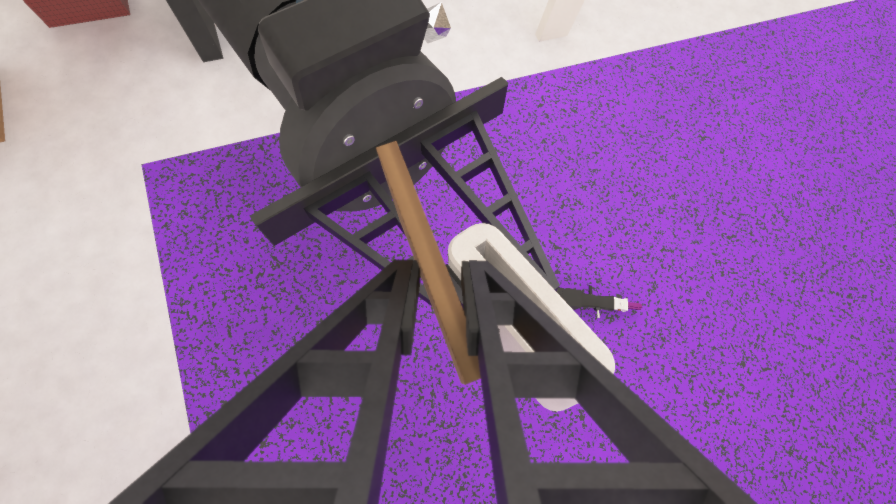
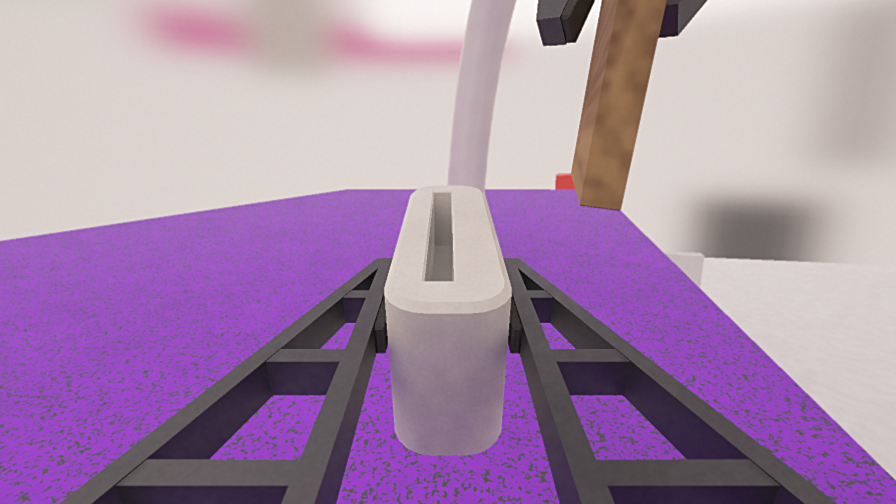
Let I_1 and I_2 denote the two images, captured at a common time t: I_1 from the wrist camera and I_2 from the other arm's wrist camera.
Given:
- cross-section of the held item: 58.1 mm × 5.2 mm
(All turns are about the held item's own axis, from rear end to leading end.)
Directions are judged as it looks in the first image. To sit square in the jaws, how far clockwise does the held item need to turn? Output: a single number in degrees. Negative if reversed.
+21

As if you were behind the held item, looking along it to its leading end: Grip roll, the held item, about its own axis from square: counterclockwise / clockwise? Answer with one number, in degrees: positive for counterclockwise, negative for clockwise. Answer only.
+21
